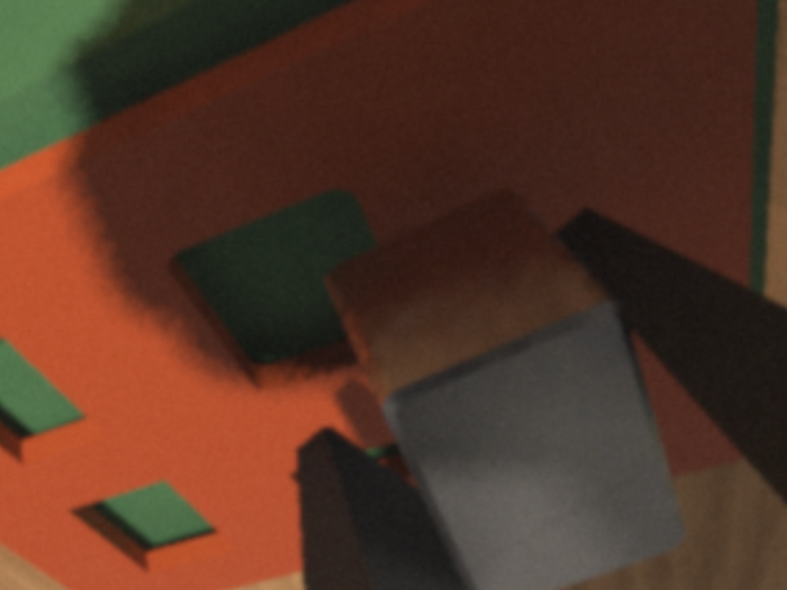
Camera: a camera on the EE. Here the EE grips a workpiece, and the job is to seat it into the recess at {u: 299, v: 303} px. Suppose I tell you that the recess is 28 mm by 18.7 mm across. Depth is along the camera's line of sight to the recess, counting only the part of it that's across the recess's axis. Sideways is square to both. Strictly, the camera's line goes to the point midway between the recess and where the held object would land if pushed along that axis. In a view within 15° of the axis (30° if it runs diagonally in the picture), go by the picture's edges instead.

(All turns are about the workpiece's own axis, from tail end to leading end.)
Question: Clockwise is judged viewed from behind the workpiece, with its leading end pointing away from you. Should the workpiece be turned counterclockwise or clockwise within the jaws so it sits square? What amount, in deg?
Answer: Counterclockwise, 21.6 deg
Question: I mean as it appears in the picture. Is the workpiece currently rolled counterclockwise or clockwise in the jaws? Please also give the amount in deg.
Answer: Clockwise, 21.6 deg
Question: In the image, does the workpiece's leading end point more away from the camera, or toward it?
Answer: Away
